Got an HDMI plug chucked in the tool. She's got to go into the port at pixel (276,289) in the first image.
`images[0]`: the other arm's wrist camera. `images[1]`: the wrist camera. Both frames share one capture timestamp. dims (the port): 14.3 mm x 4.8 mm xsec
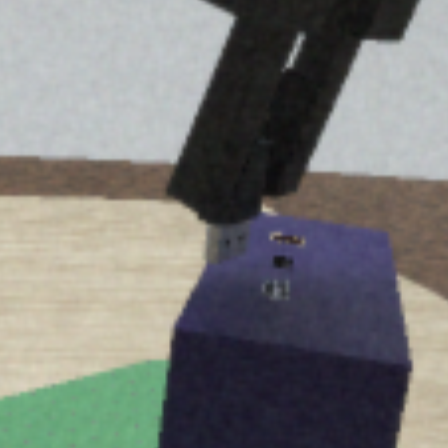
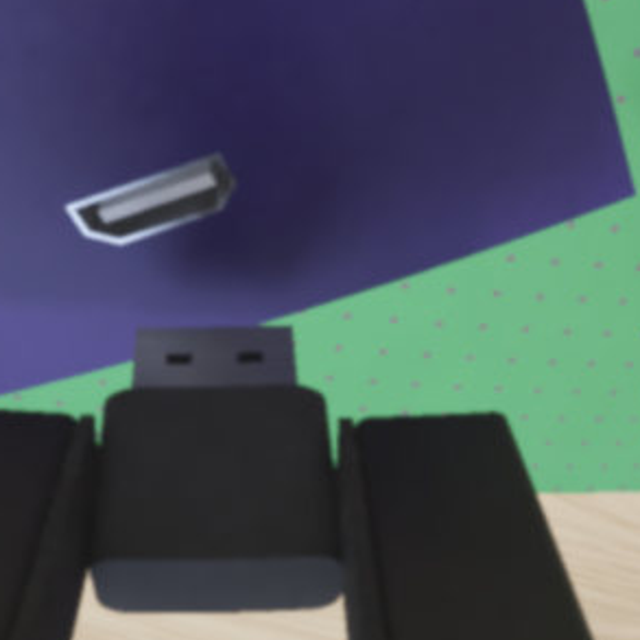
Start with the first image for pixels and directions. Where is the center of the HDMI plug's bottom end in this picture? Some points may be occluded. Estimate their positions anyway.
(222, 256)

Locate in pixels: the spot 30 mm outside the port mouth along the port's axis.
(295, 155)

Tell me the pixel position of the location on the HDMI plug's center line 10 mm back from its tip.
(228, 213)

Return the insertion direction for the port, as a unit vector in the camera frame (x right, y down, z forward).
[-0.10, 0.95, 0.30]

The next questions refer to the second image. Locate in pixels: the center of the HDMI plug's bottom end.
(215, 342)

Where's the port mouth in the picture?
(155, 204)

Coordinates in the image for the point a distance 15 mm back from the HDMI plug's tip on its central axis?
(215, 470)

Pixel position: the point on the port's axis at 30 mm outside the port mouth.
(115, 485)

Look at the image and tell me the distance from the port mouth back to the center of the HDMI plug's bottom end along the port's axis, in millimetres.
6

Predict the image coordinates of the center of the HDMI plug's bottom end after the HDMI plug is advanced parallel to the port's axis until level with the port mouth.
(217, 301)

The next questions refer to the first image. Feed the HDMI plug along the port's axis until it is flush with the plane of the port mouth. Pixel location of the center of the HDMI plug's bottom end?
(219, 280)

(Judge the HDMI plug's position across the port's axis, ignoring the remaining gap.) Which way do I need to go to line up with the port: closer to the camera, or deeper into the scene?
Closer to the camera.

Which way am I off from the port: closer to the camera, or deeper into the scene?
Deeper into the scene.

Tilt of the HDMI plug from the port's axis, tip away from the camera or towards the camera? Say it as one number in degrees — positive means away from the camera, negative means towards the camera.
+3

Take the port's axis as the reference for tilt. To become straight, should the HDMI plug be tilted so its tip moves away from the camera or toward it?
It should be tilted so its tip moves toward the camera.

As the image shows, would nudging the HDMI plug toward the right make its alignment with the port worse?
No

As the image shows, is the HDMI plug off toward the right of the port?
No

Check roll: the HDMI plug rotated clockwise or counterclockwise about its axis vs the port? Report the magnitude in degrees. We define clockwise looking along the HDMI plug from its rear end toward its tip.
24 degrees clockwise

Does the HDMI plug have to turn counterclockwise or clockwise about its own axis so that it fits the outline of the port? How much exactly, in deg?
24 degrees counterclockwise

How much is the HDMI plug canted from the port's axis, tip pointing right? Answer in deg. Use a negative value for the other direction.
-1
